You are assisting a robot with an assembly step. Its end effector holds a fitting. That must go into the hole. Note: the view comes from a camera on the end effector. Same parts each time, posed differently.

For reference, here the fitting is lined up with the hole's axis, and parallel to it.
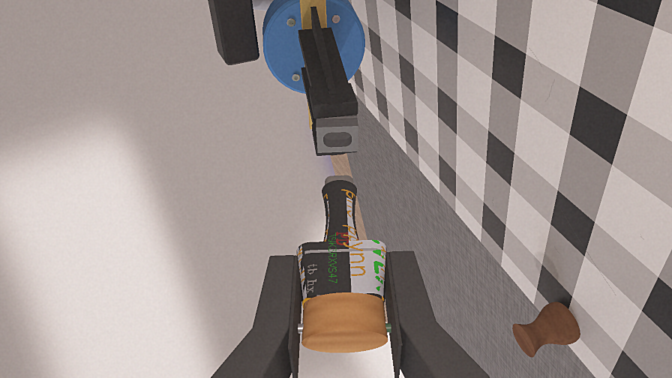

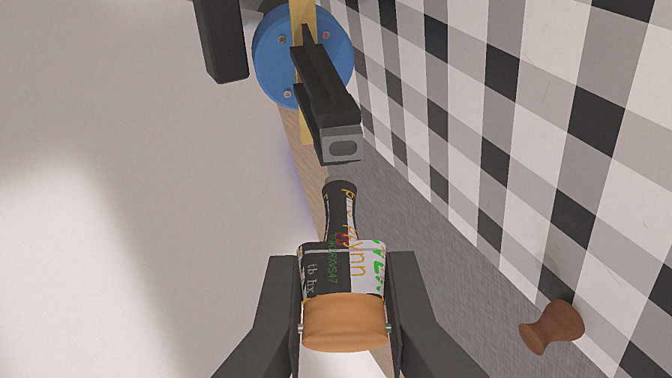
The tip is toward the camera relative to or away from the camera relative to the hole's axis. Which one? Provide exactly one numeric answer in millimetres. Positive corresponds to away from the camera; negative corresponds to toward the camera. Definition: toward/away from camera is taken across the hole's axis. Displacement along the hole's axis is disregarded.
-3.5

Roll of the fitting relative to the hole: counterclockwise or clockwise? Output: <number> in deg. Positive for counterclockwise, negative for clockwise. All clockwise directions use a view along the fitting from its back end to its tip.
0

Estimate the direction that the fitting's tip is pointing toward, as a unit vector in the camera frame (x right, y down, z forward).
[-0.02, -0.61, 0.79]

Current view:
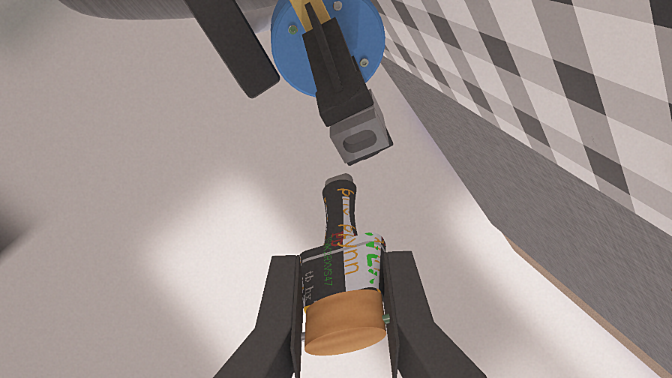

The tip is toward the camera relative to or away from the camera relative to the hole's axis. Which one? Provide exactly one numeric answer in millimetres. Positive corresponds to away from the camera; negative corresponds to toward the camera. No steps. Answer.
16.6

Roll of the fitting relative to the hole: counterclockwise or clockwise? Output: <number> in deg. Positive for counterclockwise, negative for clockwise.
-5

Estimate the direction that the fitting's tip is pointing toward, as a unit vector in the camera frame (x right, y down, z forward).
[-0.02, -0.61, 0.79]

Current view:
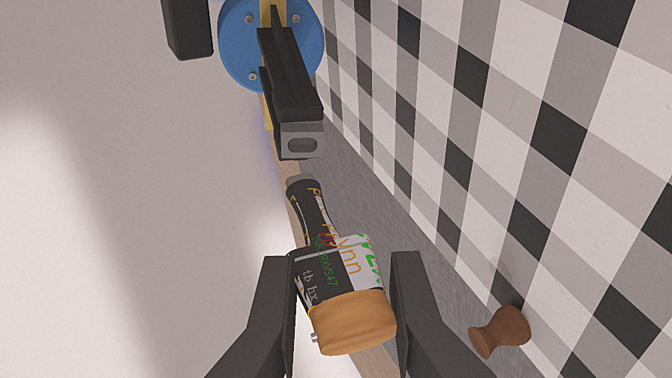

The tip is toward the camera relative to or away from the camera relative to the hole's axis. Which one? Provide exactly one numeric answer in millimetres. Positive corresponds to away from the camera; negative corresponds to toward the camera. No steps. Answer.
-1.4

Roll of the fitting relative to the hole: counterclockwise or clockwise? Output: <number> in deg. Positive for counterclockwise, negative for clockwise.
5

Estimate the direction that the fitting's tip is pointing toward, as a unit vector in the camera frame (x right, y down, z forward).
[-0.29, -0.62, 0.73]

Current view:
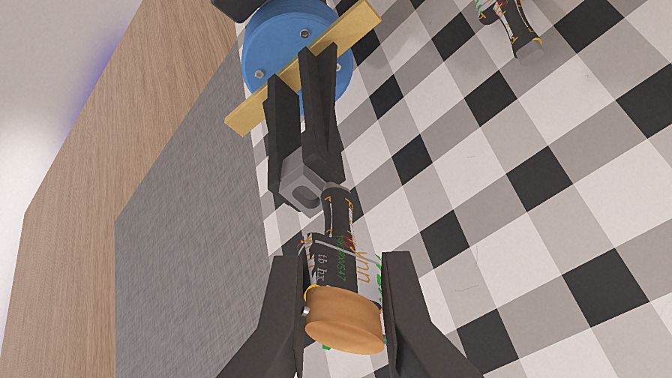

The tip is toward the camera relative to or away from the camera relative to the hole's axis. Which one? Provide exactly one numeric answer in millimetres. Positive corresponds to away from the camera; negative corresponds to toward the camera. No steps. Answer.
-3.8

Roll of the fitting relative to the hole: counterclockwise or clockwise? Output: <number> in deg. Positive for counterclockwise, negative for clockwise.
22

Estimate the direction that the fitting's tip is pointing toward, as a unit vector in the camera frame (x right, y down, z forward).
[-0.03, -0.54, 0.84]

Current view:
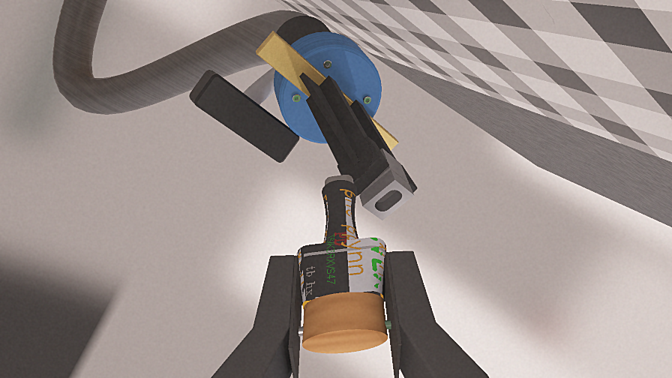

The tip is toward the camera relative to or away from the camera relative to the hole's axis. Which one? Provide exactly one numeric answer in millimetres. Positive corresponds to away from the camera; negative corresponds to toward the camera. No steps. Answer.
-20.6

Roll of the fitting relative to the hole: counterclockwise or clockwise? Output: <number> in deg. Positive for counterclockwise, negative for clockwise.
-36

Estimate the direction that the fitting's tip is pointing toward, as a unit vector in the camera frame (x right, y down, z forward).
[-0.02, -0.61, 0.79]

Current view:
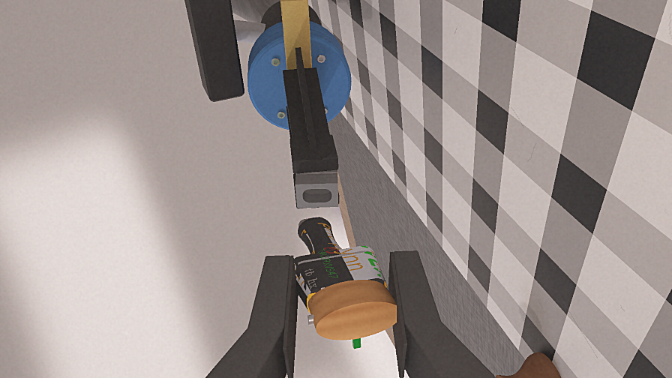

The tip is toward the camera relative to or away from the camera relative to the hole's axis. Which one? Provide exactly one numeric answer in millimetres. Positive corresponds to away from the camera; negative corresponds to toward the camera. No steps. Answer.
0.2

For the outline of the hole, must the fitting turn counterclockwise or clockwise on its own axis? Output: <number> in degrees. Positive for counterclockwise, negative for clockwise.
-1

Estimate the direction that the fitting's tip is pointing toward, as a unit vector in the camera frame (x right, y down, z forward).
[-0.22, -0.28, 0.93]

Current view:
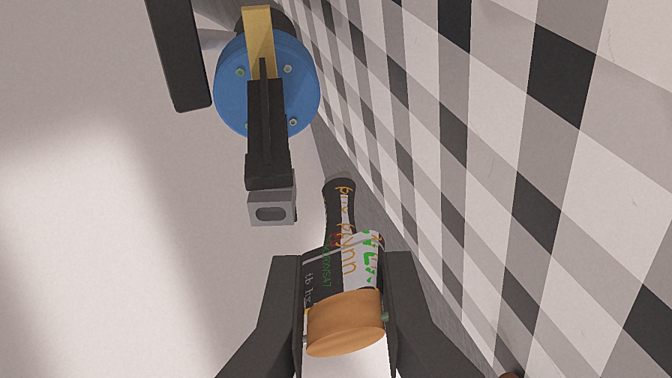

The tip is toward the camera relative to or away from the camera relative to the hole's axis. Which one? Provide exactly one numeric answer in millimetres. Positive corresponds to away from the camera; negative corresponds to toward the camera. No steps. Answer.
-21.4

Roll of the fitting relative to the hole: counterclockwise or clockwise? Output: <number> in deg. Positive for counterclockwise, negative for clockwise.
25

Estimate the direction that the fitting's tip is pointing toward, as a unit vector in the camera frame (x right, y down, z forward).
[-0.02, -0.63, 0.78]
